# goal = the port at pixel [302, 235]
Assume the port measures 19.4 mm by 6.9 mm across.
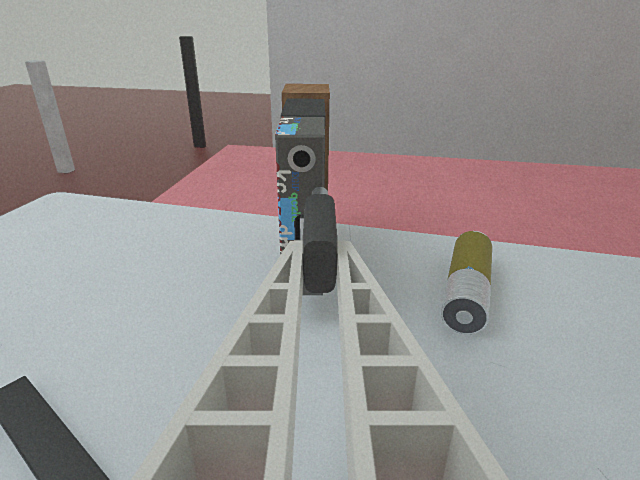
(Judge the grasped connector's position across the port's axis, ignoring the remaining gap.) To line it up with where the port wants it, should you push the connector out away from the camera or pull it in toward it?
Push out

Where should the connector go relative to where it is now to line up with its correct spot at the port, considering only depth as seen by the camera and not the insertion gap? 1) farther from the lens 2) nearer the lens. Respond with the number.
1

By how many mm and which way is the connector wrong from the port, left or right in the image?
6.7 mm right

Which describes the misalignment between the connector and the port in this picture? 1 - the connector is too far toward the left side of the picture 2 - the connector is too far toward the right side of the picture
2

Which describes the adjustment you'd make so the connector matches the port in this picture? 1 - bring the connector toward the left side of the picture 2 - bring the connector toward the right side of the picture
1
